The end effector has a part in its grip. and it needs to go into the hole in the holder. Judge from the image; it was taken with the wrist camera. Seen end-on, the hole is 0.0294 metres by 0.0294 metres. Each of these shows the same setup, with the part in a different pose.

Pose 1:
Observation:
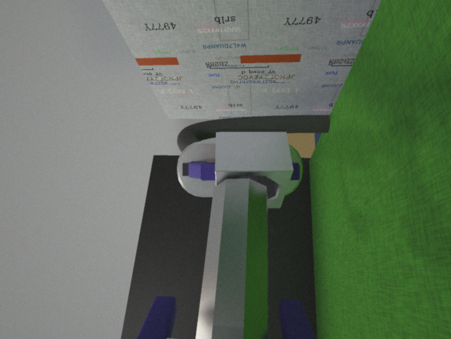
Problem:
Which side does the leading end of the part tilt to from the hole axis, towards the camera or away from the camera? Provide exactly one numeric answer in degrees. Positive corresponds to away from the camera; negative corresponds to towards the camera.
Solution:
-2
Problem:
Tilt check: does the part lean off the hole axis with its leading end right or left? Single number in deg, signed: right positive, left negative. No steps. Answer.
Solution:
5
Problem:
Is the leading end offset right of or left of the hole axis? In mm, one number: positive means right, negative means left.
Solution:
-6

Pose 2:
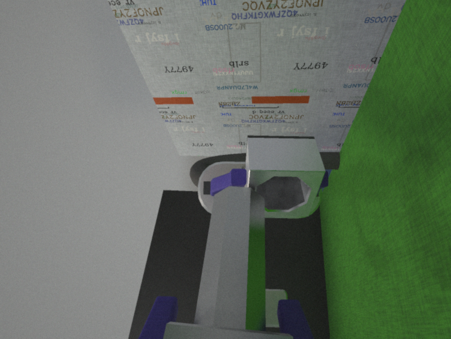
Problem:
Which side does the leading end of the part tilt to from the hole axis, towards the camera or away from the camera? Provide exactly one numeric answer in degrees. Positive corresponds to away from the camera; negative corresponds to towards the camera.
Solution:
1
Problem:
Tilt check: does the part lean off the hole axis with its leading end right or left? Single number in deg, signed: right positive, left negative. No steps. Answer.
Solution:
4
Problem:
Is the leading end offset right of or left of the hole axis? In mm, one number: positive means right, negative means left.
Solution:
-25

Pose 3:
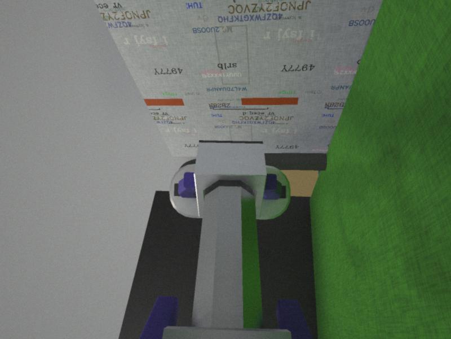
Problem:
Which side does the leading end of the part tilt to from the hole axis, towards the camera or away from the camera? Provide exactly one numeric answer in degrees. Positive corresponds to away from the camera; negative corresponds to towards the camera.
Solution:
0
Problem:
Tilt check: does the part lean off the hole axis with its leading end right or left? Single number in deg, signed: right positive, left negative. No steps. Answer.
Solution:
0
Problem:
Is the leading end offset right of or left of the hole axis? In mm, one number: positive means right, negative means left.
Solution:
0
